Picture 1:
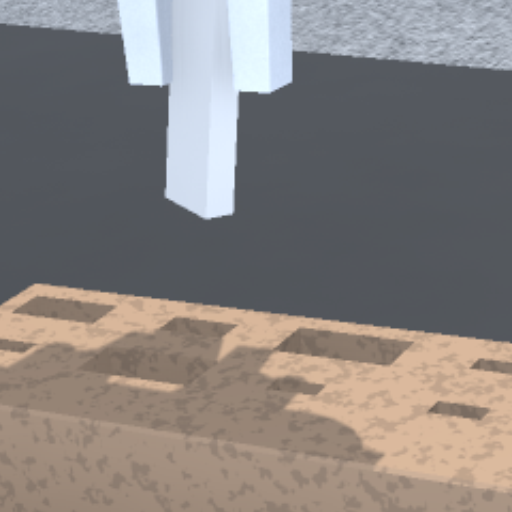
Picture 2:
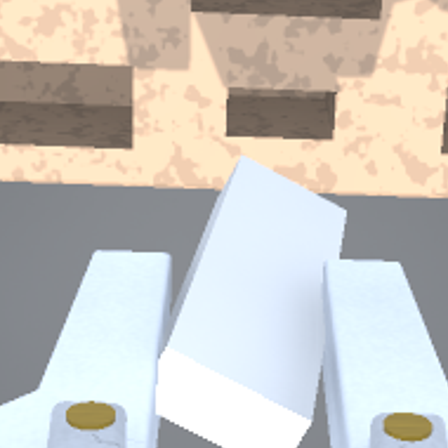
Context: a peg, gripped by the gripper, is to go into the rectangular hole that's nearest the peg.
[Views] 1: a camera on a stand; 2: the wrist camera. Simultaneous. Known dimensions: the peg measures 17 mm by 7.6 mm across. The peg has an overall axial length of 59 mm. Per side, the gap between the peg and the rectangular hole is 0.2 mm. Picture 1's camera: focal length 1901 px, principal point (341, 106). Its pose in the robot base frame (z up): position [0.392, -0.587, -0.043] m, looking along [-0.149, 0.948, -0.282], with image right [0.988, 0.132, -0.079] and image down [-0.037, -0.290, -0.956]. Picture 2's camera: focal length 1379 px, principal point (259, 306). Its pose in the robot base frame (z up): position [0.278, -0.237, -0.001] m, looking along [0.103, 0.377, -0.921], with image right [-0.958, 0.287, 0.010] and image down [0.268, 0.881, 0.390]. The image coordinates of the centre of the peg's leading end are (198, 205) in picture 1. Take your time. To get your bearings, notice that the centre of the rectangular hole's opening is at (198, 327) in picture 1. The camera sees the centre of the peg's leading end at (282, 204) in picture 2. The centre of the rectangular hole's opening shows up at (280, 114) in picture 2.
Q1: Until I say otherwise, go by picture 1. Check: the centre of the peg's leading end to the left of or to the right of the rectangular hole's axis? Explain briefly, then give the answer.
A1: Leading end at (198, 205), rectangular hole at (198, 327)
Gap along the axis ≈ 28.7 mm
Pushed straight in, it lands at (210, 318)
Its miss has a component of 13.6 px right
Scale that way ≈ 4.21 px/mm
Offset = 13.6 / 4.21 = 3.2 mm
Answer: right
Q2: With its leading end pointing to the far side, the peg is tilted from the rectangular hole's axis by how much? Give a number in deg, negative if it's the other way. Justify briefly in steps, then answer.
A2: If it were straight, the peg would be seen about 71° from end-on
It's seen about 70° from end-on
Its rear end leans 71 - 70 = 1° to the near side, so its leading end points to the far side
Answer: 1
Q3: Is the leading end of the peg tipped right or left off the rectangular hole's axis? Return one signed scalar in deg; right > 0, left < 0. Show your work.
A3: Leading end at (198, 205)
30 mm back along its center line: (203, 83)
If it were straight, that would be at (186, 83)
The difference has a component of 17.7 px right
At about 4.34 px/mm, that's 17.7 / 4.34 = 4.1 mm
Its rear end leans asin(4.1 / 30) = 8° that way, so its leading end points left
Answer: -8
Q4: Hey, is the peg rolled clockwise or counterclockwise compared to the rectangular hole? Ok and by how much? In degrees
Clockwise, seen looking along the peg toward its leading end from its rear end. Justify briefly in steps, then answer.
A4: Across its leading end, its midline runs from (185, 208) to (212, 202)
Matched to the rectangular hole, that would run from (190, 209) to (207, 200)
So it's rolled about 25° clockwise
Answer: clockwise, 25 deg
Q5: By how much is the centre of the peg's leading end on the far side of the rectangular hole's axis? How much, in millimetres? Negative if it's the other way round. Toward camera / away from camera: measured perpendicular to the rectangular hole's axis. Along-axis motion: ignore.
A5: 4.5
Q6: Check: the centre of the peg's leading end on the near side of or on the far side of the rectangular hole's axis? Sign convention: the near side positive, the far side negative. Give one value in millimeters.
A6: -4.5
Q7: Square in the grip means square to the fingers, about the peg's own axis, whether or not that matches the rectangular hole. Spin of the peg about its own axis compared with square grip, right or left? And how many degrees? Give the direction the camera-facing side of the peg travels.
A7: left, 25 deg
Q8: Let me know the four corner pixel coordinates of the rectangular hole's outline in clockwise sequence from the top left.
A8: (157, 329), (175, 316), (238, 324), (221, 337)
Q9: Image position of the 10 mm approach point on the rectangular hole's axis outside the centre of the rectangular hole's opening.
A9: (193, 287)
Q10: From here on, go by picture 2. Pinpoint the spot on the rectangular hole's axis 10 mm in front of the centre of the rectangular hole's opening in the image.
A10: (282, 131)
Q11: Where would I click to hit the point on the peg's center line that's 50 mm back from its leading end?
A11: (235, 369)
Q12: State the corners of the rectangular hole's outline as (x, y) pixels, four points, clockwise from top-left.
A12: (227, 87), (336, 91), (333, 140), (225, 136)
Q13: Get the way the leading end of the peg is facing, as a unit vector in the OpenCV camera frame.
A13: [0.12, -0.43, 0.89]
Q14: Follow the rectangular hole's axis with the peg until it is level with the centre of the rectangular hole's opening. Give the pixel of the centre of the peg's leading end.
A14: (277, 147)
